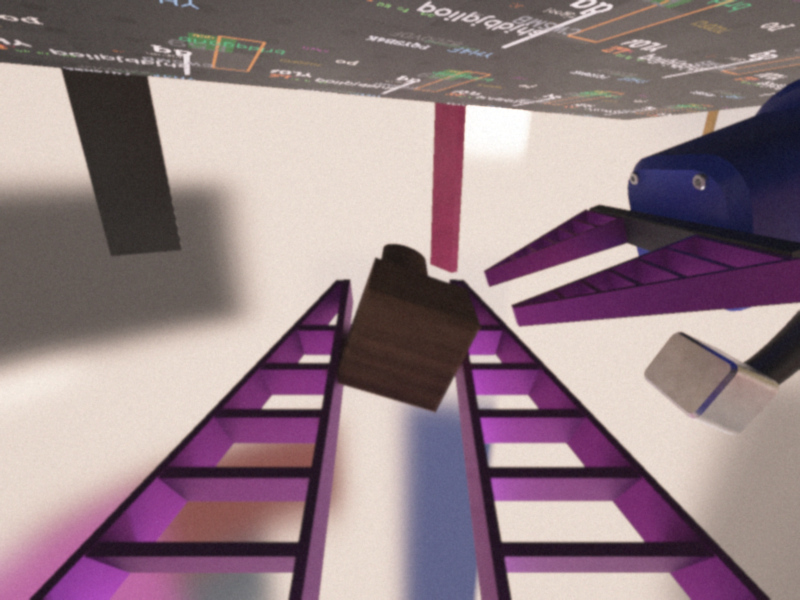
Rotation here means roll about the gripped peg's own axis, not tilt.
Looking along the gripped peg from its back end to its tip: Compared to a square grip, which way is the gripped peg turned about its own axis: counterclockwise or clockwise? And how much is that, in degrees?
Clockwise, 20°
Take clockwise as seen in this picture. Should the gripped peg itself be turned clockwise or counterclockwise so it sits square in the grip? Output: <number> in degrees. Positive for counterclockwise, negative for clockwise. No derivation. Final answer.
20
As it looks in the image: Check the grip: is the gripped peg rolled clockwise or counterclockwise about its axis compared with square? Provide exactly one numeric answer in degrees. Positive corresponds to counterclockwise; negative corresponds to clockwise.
-20
